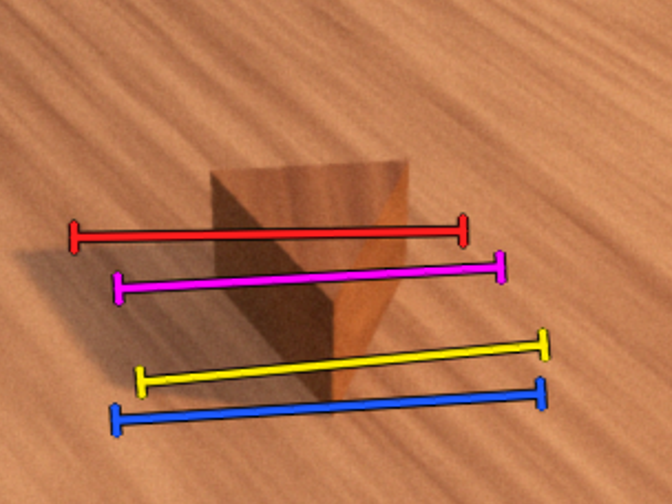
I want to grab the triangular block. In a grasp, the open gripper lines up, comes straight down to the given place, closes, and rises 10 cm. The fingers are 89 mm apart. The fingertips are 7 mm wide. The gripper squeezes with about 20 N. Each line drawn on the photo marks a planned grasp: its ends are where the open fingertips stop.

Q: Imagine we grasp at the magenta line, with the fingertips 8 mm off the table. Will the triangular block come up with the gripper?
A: Yes
